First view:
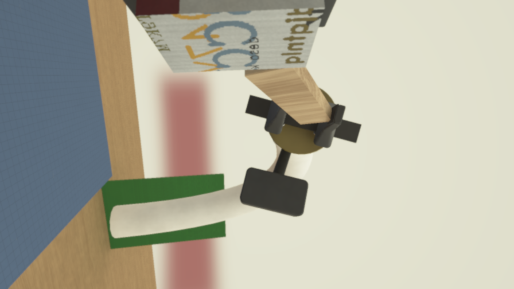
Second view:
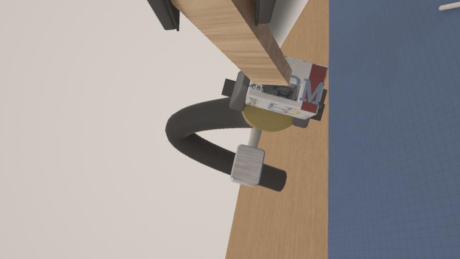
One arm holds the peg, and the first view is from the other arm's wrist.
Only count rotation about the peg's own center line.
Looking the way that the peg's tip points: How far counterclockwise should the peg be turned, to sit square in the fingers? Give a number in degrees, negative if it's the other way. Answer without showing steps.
+16

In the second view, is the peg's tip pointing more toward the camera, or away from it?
Away

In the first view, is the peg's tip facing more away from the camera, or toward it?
Toward
